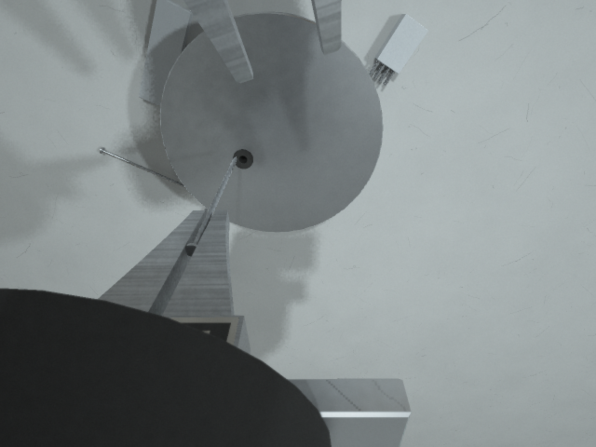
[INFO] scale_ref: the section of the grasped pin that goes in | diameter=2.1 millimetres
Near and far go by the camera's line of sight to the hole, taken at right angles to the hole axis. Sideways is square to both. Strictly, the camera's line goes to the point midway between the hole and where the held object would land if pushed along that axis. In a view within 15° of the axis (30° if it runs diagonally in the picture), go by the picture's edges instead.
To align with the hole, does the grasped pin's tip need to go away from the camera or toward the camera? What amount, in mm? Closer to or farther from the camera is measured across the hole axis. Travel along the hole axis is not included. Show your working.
Tip at (236, 157), hole at (243, 159)
Gap along the axis ≈ 13.3 mm
Pushed straight in, it lands at (240, 147)
Its miss has a component of 9.7 px toward the camera
Scale that way ≈ 1.69 px/mm
Offset = 9.7 / 1.69 = 5.7 mm
Final answer: away, 5.7 mm
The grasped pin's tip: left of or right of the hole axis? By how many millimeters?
left, 3.7 mm
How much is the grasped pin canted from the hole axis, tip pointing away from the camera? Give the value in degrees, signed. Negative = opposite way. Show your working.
If it were straight, the grasped pin would be seen about 25° from end-on
It's seen about 25° from end-on
Its tail end leans 25 - 25 = 0°
Final answer: 0
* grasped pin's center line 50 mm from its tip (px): (212, 208)
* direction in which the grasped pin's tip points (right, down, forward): [0.02, -0.54, 0.84]
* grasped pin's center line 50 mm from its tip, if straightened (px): (212, 209)
